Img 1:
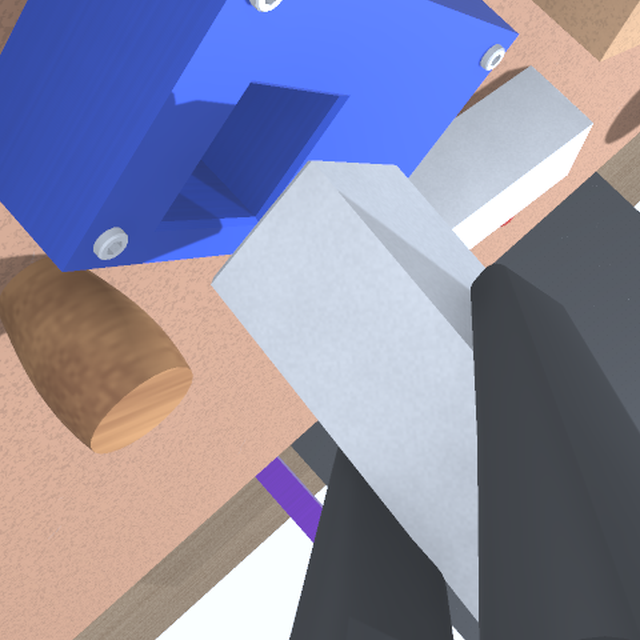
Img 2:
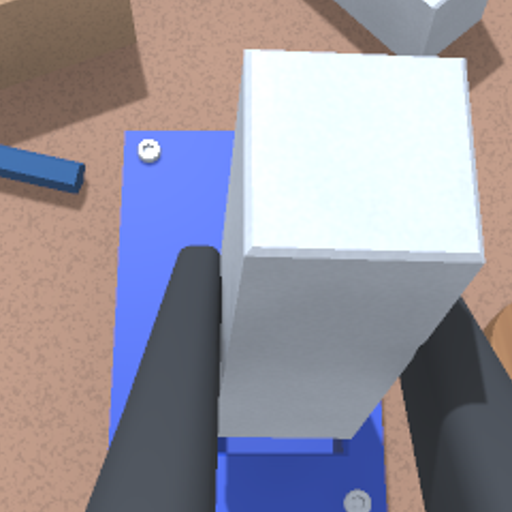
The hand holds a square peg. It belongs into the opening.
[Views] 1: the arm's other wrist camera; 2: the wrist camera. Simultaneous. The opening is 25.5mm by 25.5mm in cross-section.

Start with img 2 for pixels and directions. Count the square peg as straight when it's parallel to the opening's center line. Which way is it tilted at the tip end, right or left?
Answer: left
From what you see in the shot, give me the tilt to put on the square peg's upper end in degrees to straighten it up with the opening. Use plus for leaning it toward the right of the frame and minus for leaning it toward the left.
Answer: -4°
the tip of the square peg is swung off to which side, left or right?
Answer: left
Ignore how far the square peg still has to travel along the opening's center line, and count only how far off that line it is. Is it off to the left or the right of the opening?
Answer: right
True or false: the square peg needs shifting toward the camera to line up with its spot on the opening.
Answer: False
